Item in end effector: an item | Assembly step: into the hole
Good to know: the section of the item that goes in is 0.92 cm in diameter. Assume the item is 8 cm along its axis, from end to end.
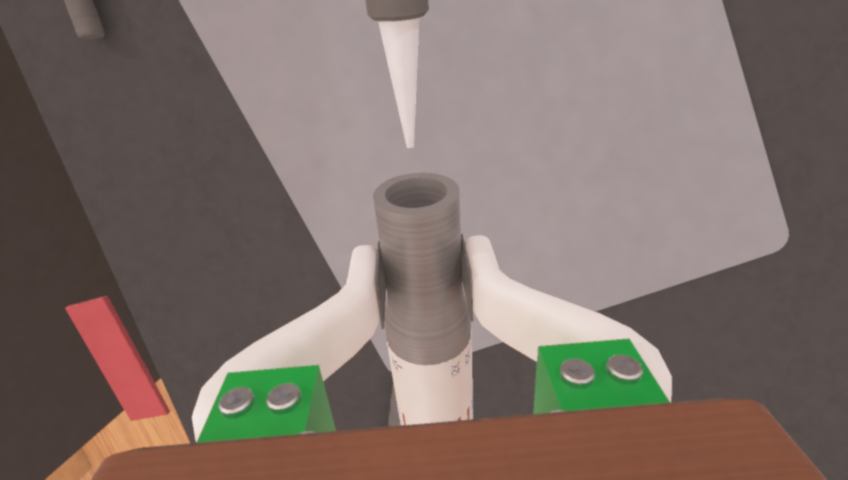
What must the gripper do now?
It's lined up and straight, so slide it straight in.
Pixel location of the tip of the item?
(410, 146)
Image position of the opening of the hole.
(416, 192)
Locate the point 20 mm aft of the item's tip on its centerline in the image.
(402, 65)
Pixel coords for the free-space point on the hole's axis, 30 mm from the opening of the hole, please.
(405, 75)
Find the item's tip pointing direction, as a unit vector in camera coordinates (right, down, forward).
[0.07, 0.82, 0.56]
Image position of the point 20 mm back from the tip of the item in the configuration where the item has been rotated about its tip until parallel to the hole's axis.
(402, 65)
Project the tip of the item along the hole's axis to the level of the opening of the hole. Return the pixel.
(414, 187)
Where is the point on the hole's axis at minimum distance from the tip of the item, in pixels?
(412, 150)
